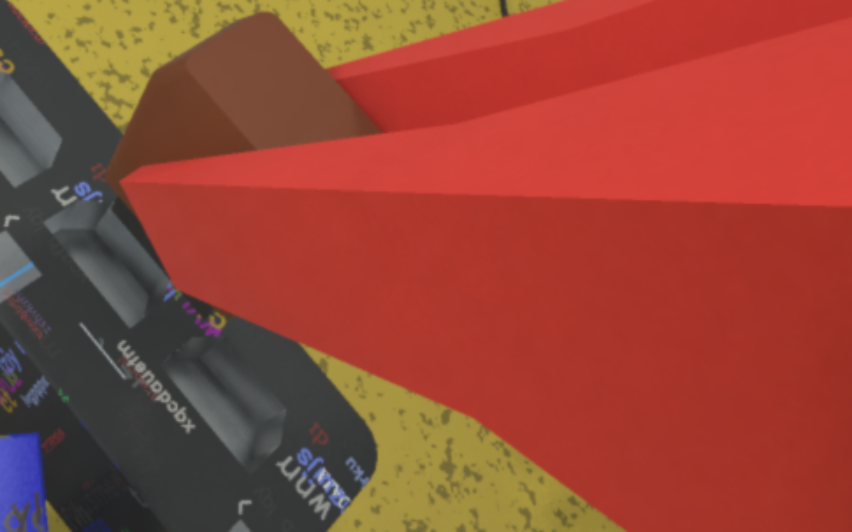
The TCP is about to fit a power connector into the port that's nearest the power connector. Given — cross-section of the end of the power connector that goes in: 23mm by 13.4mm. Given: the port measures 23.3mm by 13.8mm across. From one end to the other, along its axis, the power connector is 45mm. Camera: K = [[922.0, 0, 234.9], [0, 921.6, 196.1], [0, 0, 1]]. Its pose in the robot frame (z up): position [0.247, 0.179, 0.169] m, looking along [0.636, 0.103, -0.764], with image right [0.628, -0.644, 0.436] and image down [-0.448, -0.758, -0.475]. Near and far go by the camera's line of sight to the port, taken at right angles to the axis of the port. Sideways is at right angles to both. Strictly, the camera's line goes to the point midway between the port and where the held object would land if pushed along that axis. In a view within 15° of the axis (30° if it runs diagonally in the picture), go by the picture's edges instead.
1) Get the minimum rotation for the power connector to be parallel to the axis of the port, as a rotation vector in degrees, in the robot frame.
[1, 9, 0]

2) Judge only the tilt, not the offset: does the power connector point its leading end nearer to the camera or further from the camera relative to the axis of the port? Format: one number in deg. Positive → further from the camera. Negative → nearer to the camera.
9

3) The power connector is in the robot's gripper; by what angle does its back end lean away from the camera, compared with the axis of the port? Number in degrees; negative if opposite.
-9

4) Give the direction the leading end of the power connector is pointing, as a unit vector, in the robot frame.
[0.16, -0.01, -0.99]

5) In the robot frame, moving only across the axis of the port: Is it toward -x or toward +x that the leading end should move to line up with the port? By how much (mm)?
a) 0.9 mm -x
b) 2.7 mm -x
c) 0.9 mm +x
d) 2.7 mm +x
b

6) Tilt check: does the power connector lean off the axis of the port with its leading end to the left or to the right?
right

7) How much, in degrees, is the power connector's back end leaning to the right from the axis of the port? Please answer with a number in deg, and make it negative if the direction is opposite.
-3
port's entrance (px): [115, 254]
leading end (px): [186, 241]
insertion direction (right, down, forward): [-0.44, 0.47, 0.76]
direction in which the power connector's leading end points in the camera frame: [-0.32, 0.41, 0.86]
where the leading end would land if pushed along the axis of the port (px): [152, 279]
